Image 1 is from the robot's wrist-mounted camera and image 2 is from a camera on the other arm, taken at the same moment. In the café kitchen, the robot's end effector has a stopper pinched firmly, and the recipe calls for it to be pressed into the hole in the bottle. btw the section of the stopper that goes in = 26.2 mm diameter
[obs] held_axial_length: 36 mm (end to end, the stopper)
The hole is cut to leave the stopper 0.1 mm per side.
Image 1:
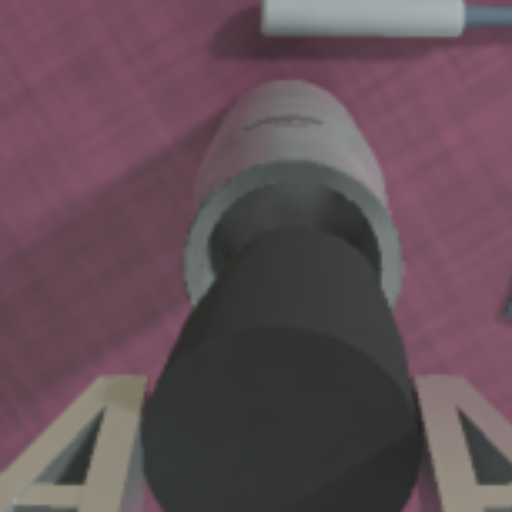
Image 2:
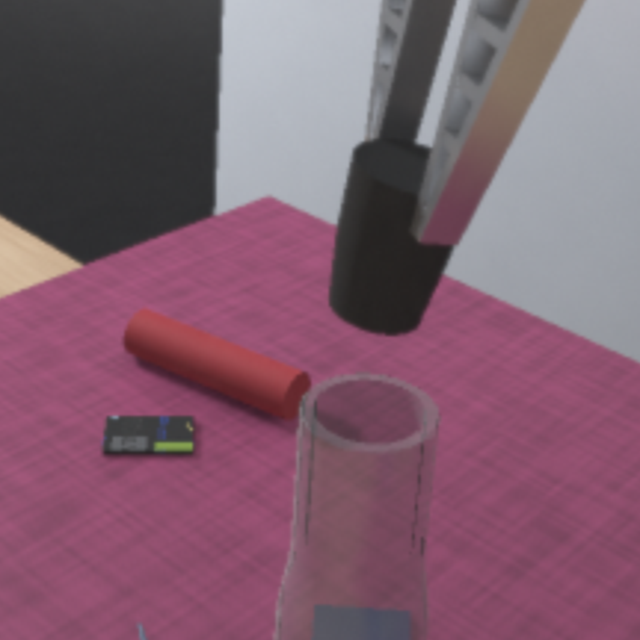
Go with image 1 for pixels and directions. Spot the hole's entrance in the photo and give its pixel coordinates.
[292, 268]

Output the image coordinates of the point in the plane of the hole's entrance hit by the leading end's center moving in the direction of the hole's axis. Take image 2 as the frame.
[366, 409]

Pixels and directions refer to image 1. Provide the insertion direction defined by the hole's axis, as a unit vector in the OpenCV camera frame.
[0.00, -0.13, 0.99]

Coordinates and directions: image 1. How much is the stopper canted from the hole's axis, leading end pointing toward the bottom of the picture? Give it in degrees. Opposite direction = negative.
-9

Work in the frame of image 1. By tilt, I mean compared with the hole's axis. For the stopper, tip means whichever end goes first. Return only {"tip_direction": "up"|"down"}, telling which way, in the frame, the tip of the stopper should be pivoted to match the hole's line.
{"tip_direction": "down"}

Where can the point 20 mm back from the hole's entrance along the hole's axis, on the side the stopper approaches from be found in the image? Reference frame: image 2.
[376, 335]

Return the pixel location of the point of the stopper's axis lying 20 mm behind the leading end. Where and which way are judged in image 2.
[396, 232]

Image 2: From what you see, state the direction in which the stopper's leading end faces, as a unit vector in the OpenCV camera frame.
[-0.24, 0.91, 0.34]

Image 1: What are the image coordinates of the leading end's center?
[298, 308]

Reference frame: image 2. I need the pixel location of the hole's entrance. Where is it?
[370, 410]

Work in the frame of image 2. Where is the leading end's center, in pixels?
[374, 309]

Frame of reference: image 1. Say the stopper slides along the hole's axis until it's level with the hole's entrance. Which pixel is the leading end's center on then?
[296, 263]

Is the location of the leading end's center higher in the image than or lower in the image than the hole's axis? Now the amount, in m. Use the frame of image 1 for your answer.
0.001 m higher

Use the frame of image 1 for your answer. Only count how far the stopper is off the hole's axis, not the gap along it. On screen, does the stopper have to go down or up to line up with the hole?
Down

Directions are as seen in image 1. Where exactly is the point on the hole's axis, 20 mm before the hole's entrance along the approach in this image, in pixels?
[294, 301]
